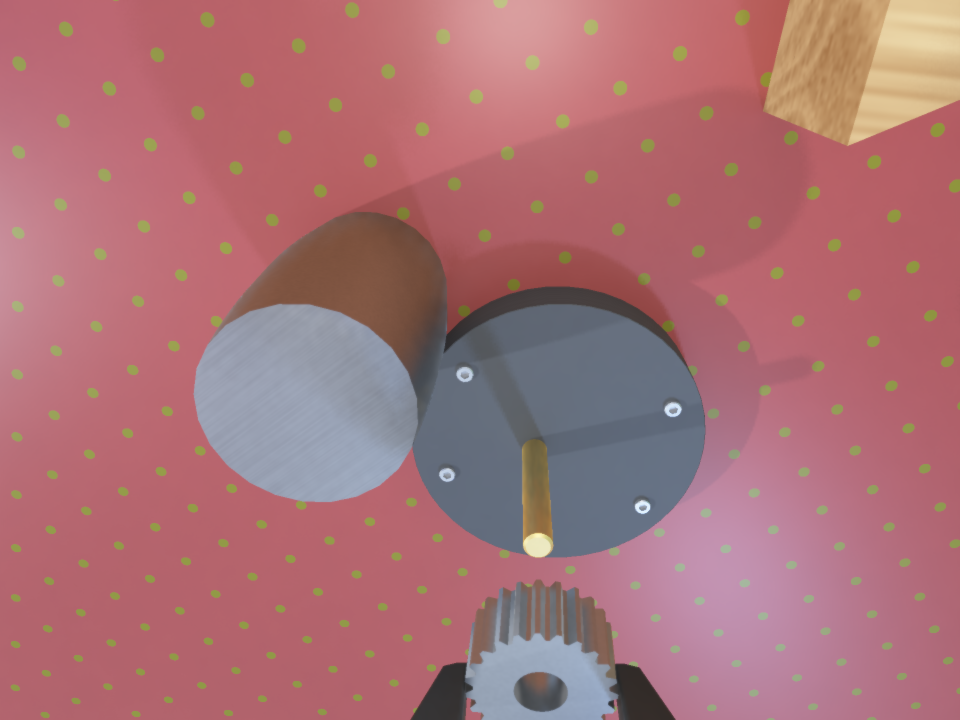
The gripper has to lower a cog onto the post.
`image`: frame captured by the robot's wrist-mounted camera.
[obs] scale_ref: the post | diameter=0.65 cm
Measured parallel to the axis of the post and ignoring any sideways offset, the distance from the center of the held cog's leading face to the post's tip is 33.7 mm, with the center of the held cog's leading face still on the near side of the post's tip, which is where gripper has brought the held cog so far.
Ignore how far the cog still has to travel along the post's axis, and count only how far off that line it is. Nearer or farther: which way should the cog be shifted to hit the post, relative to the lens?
Farther
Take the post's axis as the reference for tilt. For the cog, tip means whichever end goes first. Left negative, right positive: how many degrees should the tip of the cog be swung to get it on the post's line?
-2°
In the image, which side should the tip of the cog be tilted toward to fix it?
Left
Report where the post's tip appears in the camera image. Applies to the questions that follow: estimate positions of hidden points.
(538, 547)
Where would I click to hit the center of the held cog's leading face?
(541, 635)
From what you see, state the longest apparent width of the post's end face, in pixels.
25 px
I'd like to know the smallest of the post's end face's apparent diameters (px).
20 px
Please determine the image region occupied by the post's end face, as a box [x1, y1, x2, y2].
[525, 537, 550, 557]
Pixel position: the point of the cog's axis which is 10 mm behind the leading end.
(540, 682)
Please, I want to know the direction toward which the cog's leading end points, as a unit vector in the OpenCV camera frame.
[0.07, -0.40, 0.91]
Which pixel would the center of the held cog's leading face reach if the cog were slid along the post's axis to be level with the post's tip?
(536, 514)
